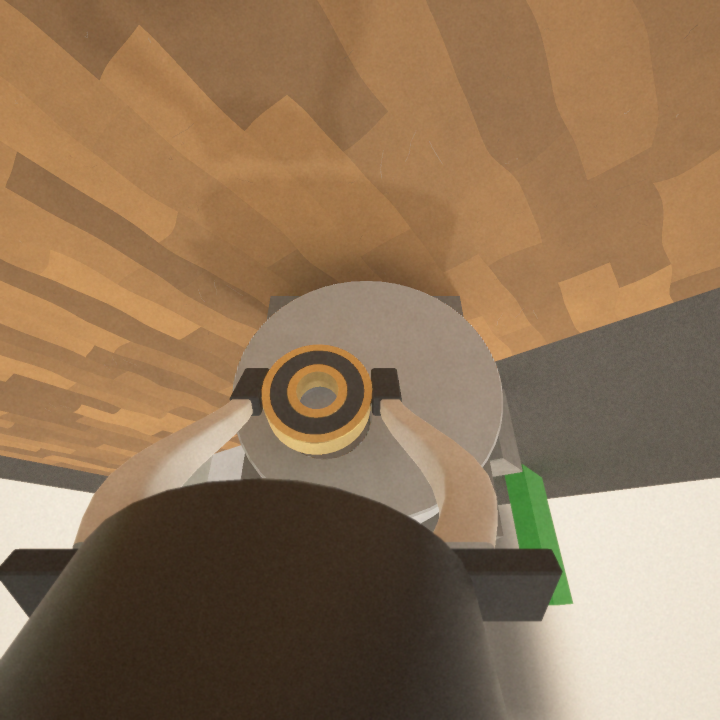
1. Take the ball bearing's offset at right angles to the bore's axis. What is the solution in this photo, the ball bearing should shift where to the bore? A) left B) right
B

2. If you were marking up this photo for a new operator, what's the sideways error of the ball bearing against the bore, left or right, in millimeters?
Left, 2.4 mm

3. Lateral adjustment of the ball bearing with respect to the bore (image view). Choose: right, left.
Right

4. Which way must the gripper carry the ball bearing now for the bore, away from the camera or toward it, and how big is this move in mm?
Away from the camera, 6.6 mm.

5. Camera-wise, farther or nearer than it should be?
Nearer

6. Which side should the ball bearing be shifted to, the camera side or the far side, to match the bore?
The far side, 6.6 mm.
